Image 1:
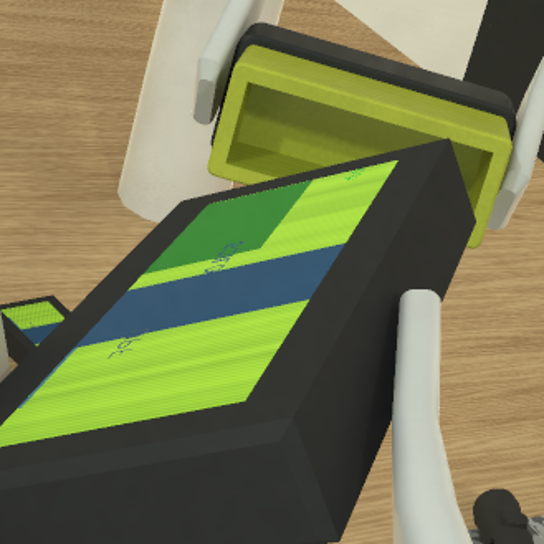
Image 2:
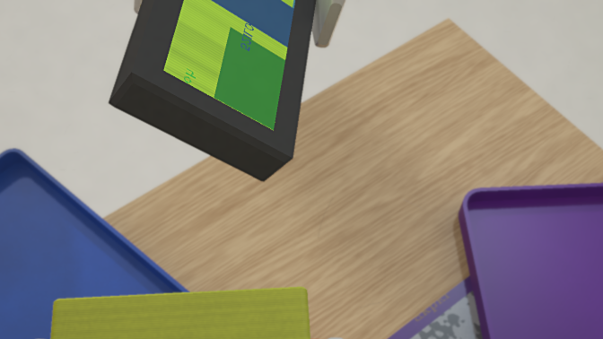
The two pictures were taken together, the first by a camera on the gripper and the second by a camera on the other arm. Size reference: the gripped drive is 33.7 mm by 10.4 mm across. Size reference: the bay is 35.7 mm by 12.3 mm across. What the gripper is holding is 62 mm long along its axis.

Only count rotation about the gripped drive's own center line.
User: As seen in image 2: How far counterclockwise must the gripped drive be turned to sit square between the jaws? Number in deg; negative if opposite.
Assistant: +18
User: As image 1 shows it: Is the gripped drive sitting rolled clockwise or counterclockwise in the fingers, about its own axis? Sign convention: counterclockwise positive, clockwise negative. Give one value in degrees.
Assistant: +18
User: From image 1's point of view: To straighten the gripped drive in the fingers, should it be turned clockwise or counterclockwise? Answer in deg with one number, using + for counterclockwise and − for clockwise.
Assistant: -18
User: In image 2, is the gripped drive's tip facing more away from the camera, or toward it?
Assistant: toward
